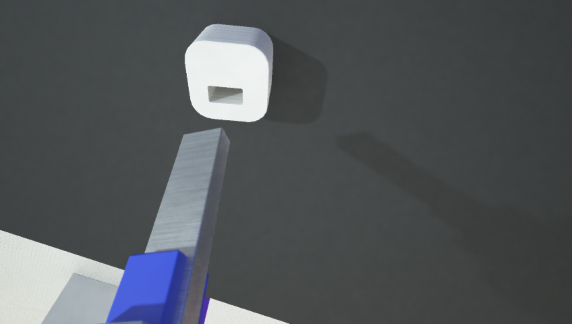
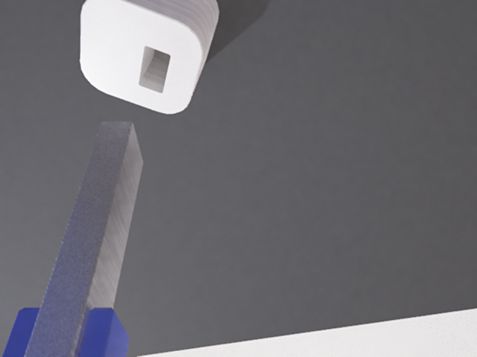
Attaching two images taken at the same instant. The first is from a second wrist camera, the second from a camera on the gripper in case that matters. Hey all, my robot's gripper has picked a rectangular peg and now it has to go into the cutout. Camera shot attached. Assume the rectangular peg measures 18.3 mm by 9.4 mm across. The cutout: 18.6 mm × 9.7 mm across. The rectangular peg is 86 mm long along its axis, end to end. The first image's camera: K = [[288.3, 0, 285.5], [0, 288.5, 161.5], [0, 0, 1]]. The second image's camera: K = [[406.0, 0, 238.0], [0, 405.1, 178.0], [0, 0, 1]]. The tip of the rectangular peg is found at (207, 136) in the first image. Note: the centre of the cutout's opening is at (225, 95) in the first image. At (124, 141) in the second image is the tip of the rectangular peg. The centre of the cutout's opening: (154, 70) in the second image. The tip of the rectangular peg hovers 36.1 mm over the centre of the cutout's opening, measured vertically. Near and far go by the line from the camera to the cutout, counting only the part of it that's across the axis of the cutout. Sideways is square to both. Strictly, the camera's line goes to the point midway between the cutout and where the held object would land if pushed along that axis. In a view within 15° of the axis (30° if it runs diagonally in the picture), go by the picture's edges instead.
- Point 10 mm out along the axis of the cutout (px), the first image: (221, 104)
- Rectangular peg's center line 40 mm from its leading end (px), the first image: (187, 216)
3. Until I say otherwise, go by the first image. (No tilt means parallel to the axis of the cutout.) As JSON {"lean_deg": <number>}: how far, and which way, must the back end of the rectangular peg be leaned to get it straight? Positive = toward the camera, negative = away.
{"lean_deg": 7}
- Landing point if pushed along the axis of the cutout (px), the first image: (223, 98)
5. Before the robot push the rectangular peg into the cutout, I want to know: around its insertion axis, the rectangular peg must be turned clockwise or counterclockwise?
Clockwise
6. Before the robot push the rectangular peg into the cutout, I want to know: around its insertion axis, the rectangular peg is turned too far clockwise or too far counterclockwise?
Too far counterclockwise
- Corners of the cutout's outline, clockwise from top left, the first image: (207, 85), (242, 88), (243, 105), (208, 102)
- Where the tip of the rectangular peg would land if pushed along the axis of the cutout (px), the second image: (157, 74)
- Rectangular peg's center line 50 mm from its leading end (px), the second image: (84, 291)
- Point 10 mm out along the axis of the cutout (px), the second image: (145, 87)
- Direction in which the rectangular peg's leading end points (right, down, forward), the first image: [0.00, -0.76, 0.65]
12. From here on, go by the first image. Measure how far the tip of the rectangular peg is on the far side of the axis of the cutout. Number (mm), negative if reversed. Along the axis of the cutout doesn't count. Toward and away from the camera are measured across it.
2
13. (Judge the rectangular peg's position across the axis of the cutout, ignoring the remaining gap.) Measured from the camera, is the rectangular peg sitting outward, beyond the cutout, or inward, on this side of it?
Outward
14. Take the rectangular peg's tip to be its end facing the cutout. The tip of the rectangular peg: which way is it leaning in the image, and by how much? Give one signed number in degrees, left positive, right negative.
6°
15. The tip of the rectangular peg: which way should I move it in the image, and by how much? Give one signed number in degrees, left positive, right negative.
-6°
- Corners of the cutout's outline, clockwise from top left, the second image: (144, 44), (171, 55), (162, 94), (138, 85)
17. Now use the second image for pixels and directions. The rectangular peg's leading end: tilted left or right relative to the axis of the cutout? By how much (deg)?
Left, 8°
